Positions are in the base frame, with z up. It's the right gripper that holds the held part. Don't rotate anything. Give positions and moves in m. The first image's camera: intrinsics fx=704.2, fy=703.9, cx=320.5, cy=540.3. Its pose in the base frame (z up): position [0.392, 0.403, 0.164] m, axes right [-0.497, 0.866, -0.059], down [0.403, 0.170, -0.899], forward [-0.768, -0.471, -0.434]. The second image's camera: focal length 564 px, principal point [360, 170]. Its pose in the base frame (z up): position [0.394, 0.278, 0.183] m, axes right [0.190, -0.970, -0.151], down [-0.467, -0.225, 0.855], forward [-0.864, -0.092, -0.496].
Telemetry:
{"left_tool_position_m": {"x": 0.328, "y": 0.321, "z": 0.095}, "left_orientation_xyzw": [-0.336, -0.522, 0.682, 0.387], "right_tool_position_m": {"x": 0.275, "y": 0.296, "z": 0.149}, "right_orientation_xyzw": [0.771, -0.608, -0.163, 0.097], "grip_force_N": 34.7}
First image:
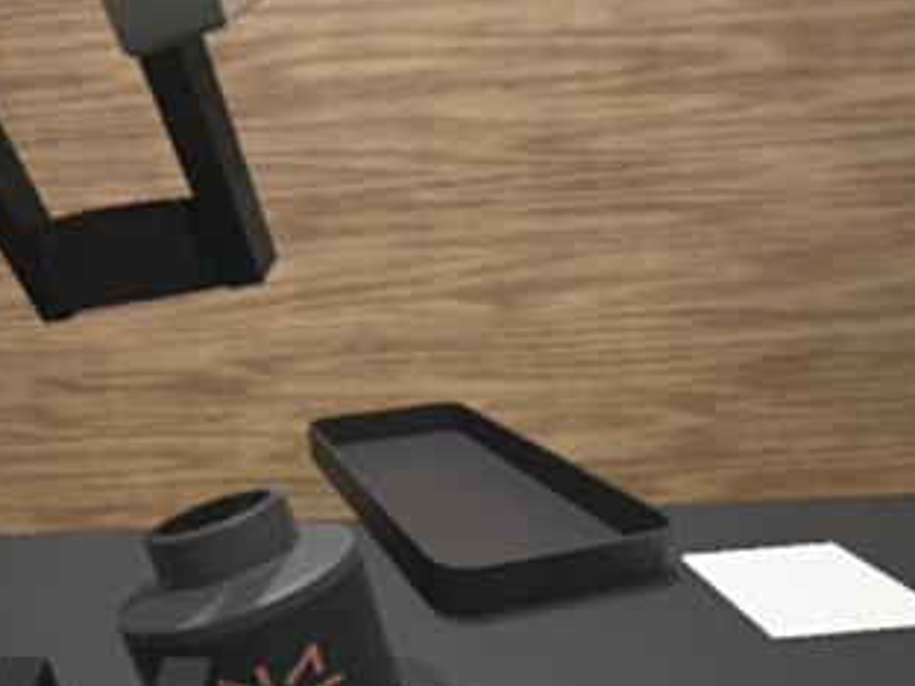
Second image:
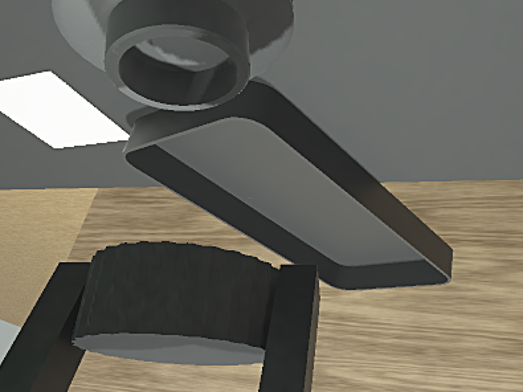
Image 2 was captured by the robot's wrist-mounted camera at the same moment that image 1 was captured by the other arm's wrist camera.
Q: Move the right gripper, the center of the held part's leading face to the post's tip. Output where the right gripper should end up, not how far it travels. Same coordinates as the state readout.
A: {"x": 0.282, "y": 0.311, "z": 0.107}
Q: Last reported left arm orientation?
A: [-0.336, -0.522, 0.682, 0.387]
